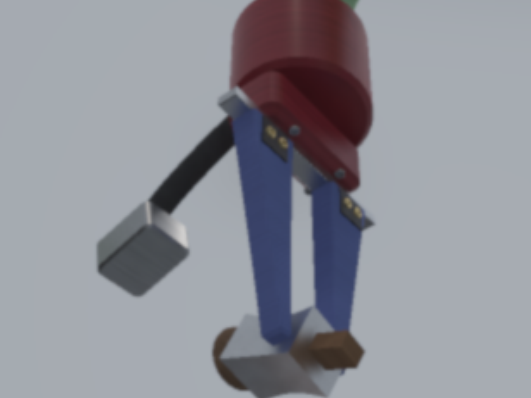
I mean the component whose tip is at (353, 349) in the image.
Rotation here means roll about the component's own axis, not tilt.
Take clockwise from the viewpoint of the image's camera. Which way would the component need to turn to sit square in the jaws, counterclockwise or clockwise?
Counterclockwise
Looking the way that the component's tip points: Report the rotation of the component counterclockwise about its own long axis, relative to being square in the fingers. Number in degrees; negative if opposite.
12
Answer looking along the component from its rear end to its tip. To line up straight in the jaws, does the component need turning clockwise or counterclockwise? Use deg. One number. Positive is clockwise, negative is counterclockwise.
12
